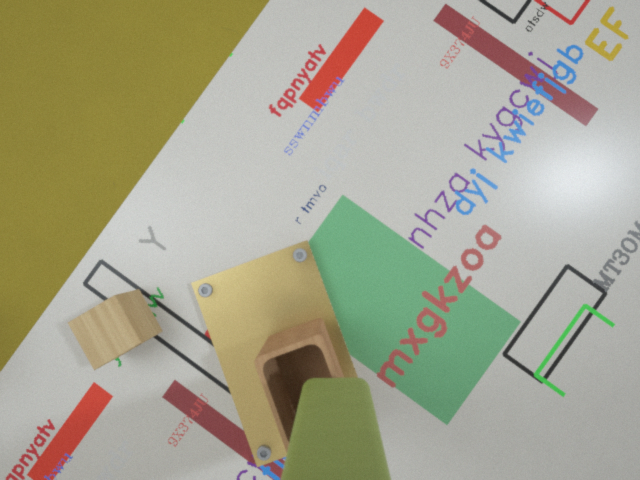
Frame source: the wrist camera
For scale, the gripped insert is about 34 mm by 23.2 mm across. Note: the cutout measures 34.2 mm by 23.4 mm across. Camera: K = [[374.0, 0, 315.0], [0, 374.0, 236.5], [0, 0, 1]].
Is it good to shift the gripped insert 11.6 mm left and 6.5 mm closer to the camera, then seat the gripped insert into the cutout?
Not yet. Swing the gripped insert's rear end 2° right, pivoting on its leading end. Twist it 19° counterclockwise, as seen from its rear end. Then make that move, and guide it straight in.
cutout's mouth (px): (304, 395)
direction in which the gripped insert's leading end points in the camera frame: [0.06, 0.02, 1.00]
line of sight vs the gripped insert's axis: 26°
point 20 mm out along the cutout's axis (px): (301, 420)
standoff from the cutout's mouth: 9.8 mm
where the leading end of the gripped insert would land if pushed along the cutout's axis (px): (336, 414)
